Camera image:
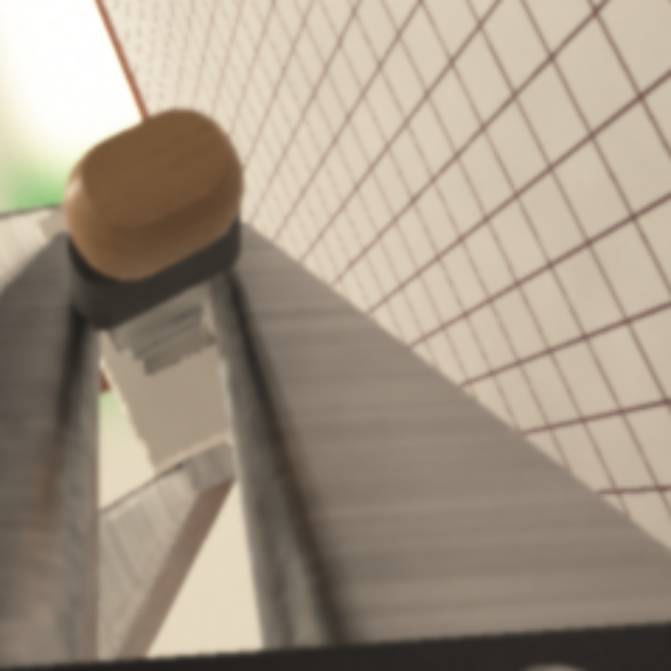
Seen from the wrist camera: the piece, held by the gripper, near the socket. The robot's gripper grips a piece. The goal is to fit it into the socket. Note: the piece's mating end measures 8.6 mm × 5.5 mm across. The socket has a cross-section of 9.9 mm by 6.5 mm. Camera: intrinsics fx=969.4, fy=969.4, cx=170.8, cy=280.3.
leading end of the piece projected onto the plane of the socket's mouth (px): [156, 339]
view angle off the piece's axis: 12.3 degrees
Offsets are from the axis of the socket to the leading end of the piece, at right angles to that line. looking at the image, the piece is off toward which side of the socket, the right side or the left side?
the left side
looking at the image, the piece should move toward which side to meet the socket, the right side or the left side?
the right side
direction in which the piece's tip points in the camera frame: [-0.01, 0.26, 0.97]
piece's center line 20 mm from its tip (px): [155, 280]
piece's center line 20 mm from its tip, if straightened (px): [155, 281]
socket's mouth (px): [171, 335]
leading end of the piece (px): [156, 325]
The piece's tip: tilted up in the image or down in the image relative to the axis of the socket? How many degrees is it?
0.0 degrees
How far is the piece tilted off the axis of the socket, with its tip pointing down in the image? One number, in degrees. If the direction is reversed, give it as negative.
0.0
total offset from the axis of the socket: 1.8 mm
